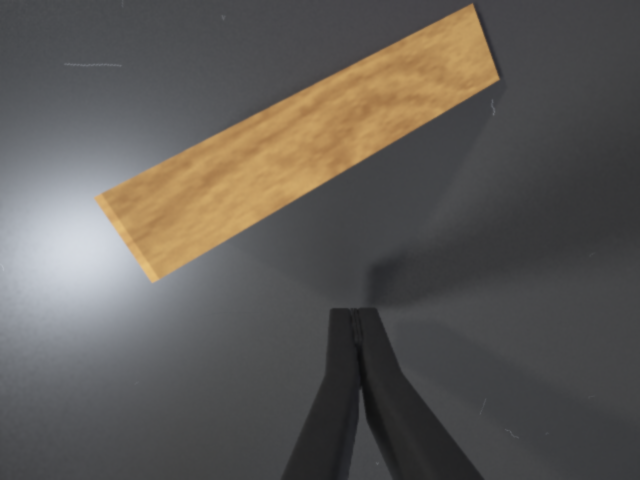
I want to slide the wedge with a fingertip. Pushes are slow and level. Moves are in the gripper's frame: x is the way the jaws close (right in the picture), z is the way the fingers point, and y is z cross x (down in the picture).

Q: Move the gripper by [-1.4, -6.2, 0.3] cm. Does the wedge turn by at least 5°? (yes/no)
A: yes

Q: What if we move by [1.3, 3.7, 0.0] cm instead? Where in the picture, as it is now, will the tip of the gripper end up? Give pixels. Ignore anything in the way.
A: [391, 424]

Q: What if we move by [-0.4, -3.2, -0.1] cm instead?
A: [340, 234]

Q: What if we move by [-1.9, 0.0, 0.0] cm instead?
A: [292, 332]

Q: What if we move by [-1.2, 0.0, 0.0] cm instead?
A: [313, 331]
